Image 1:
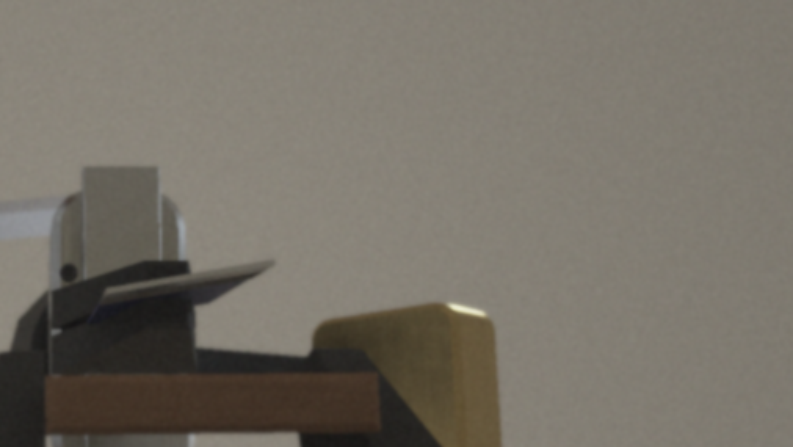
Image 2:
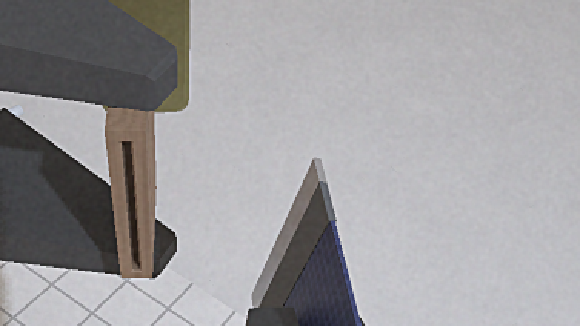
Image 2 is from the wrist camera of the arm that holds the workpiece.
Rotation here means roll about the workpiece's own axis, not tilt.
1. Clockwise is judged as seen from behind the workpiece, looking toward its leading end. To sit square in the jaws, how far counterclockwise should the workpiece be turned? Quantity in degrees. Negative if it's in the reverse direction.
+9.6

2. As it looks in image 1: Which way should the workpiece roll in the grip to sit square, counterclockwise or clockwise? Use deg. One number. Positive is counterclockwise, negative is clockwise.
-9.6

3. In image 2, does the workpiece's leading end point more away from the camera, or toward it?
Away

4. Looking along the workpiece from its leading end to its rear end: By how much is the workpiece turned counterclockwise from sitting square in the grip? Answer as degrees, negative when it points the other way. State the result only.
+9.6
